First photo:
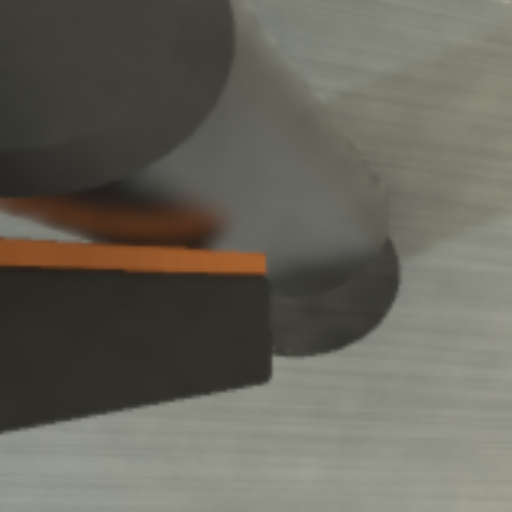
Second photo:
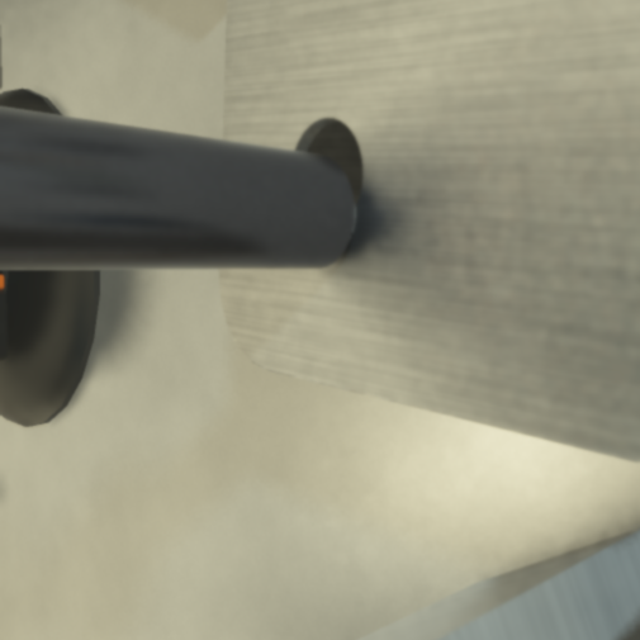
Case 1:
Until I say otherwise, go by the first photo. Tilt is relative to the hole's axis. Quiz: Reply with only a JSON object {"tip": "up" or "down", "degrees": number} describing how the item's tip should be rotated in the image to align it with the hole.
{"tip": "up", "degrees": 2}
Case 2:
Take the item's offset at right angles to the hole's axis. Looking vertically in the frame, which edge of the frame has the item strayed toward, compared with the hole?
The top edge
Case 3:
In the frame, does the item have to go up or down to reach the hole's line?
It has to go down in the frame.
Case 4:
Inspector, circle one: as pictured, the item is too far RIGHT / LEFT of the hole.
Left
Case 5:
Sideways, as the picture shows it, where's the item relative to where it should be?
Too far left
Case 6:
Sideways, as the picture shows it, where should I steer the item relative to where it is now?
Further right
